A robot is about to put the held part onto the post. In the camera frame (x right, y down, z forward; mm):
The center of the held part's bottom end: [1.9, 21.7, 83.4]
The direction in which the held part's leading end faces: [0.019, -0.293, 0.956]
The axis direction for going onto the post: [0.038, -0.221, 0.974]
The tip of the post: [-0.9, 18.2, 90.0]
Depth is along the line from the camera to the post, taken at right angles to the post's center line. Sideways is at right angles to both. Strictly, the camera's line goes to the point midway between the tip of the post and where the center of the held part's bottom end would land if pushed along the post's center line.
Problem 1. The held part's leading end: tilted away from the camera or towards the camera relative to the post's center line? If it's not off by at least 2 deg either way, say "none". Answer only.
towards
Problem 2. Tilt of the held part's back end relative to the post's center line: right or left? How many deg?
1 deg right
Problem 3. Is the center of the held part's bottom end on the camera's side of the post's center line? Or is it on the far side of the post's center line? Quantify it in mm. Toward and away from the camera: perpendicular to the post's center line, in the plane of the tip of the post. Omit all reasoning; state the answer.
2 mm to the far side
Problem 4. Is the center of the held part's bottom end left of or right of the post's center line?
right
